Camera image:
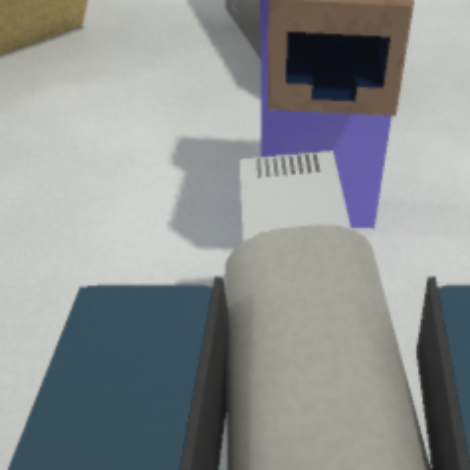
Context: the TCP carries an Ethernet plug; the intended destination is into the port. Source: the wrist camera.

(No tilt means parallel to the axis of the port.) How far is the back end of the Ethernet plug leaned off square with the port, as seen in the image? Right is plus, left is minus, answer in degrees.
8°
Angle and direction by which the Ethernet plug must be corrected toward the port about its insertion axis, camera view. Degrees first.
3° clockwise
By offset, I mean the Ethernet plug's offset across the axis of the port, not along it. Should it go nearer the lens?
Yes
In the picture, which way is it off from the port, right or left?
left
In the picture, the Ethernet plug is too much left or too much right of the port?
Too much left
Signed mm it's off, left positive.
5.7 mm
